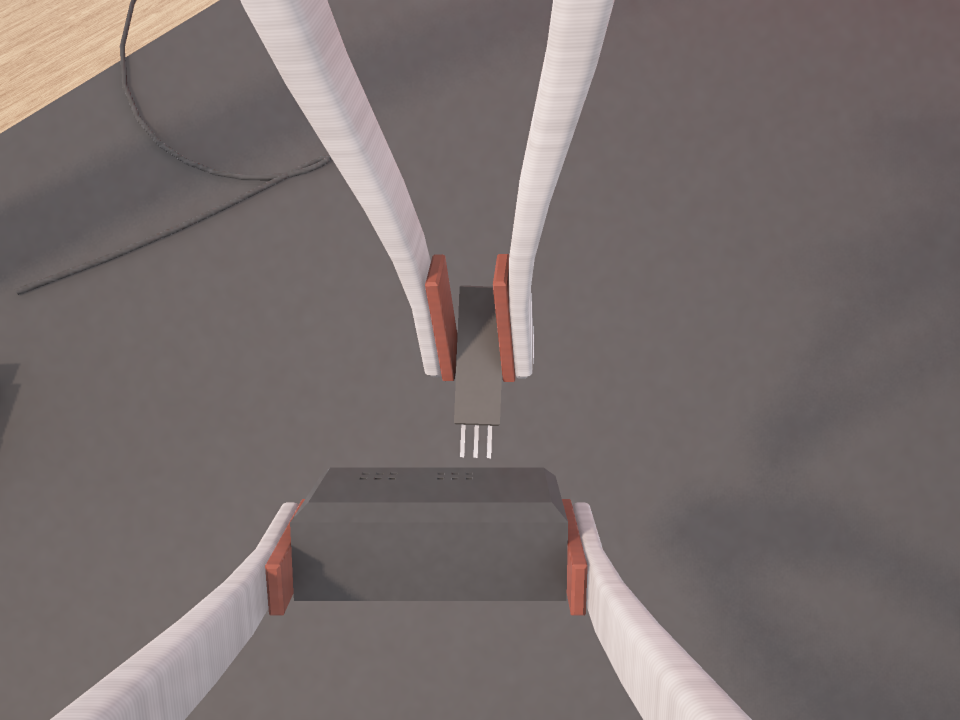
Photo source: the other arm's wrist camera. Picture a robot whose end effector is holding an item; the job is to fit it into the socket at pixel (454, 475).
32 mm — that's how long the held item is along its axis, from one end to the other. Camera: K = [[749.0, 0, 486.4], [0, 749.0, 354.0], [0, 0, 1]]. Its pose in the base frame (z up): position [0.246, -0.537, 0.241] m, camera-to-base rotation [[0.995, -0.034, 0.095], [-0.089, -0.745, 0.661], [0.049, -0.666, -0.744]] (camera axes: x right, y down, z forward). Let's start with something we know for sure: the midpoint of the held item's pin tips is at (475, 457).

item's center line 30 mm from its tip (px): (481, 300)
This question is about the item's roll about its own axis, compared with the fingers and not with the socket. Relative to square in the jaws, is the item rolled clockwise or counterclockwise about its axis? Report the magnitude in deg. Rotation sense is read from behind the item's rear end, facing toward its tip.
counterclockwise, 9°
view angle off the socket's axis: 71°
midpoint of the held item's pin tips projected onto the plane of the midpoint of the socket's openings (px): (475, 460)
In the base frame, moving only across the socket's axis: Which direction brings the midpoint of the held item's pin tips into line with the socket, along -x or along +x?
-x
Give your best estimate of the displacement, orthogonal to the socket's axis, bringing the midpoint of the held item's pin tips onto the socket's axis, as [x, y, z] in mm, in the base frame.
[-4.4, -6.6, 5.3]
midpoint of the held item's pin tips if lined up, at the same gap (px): (454, 472)
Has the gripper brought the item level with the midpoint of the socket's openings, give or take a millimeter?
yes
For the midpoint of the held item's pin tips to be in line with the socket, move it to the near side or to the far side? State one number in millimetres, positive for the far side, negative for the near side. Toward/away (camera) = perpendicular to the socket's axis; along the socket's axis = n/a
-9
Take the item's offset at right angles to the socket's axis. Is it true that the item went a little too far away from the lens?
Yes
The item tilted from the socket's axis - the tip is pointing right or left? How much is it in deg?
left, 3°
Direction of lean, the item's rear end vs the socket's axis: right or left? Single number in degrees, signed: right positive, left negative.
3
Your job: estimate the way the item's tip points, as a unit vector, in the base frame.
[-0.08, -0.78, -0.61]
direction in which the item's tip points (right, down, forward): [-0.04, 1.00, -0.07]
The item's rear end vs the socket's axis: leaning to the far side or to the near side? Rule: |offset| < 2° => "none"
far side
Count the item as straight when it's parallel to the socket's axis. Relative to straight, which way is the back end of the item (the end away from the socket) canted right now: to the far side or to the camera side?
Far side
